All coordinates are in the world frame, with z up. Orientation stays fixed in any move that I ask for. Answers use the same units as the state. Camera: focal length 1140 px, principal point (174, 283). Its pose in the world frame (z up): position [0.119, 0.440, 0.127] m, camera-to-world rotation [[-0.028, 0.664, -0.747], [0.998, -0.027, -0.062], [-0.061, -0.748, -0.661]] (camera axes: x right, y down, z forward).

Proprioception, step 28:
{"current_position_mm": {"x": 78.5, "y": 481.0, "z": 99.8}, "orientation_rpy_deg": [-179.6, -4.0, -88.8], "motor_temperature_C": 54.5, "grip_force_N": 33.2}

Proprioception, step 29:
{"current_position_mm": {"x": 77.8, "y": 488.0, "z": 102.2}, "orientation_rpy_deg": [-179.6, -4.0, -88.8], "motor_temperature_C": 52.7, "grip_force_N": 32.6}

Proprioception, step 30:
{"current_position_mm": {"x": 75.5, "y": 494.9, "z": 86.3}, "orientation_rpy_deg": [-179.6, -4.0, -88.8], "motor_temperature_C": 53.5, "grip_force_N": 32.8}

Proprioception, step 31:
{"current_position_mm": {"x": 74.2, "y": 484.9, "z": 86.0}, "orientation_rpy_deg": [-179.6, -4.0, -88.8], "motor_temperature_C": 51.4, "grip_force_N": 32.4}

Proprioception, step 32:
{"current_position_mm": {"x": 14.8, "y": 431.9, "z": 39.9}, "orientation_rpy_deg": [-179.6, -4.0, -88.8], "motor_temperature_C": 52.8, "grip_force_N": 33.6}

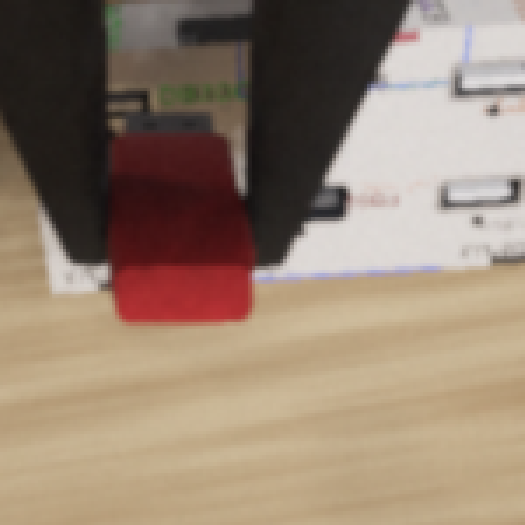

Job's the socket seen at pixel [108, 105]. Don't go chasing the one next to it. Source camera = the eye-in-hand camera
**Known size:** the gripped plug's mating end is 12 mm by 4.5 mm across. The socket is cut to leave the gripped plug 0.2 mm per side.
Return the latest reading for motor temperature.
52.8 C
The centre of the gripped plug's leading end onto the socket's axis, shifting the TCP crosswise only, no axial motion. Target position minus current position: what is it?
{"x": 0.5, "y": -8.5, "z": -1.0}
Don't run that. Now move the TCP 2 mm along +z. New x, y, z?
{"x": 14.8, "y": 431.9, "z": 41.9}
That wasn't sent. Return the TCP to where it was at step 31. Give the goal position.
{"x": 74.2, "y": 484.9, "z": 86.0}
